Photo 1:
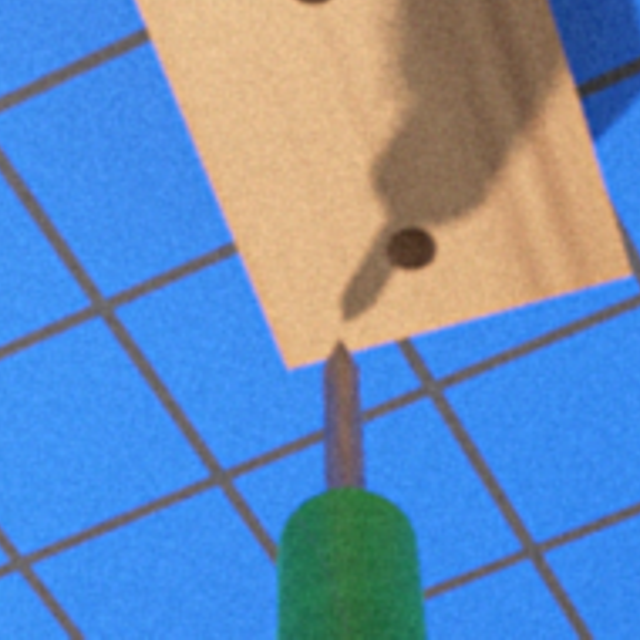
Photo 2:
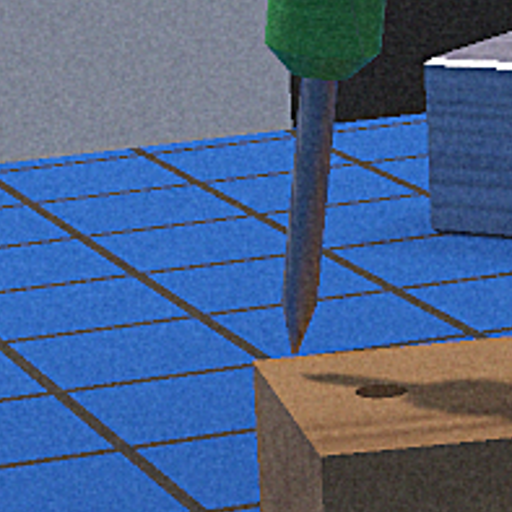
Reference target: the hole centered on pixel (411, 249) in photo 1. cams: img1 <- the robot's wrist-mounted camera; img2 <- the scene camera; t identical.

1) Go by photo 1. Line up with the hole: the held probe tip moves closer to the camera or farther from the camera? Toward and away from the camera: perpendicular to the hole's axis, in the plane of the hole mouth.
Closer
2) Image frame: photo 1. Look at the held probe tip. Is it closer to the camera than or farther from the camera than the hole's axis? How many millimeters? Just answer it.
Farther, 6.4 mm
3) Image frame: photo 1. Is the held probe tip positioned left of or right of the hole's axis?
Left
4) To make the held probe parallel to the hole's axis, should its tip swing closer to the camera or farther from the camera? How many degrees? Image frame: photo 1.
Closer, 8°
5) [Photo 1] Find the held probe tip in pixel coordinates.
[339, 340]
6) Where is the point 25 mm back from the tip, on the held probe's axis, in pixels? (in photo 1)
[349, 573]
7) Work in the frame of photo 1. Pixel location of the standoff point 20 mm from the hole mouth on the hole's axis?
[435, 448]
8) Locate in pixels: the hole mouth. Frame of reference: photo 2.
[381, 391]
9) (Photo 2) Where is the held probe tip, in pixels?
[294, 354]
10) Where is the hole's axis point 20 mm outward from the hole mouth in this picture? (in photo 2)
[369, 116]
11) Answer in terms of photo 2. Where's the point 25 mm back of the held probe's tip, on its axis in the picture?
[325, 17]
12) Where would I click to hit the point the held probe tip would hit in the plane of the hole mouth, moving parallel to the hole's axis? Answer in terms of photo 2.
[295, 373]
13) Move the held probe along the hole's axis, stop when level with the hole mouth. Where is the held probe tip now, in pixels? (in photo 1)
[339, 328]
